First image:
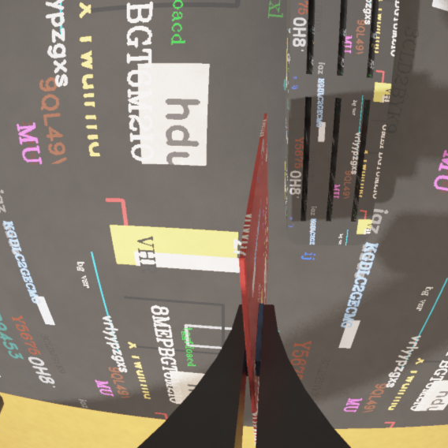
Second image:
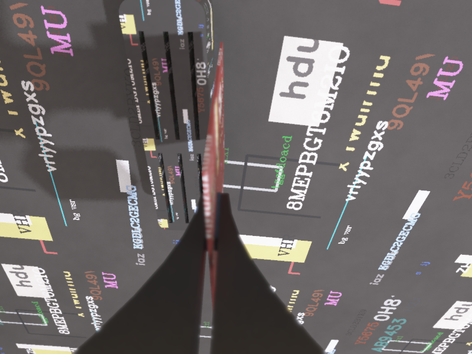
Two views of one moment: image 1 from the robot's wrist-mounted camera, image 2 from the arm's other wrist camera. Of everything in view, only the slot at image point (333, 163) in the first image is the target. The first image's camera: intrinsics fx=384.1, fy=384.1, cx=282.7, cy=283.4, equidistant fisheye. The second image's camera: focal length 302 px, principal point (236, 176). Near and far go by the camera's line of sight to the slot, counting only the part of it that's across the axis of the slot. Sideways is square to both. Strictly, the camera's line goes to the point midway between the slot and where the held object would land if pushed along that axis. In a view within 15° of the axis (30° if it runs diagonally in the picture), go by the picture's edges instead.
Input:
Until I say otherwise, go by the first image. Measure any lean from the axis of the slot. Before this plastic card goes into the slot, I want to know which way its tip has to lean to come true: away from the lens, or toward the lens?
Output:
Toward the lens

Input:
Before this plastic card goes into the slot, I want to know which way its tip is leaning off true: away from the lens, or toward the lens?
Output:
Away from the lens

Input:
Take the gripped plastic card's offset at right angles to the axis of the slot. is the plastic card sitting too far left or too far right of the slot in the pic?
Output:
too far left

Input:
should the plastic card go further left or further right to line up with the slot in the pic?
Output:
further right

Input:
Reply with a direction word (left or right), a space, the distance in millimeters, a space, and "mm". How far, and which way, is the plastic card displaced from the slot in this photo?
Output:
left 26 mm
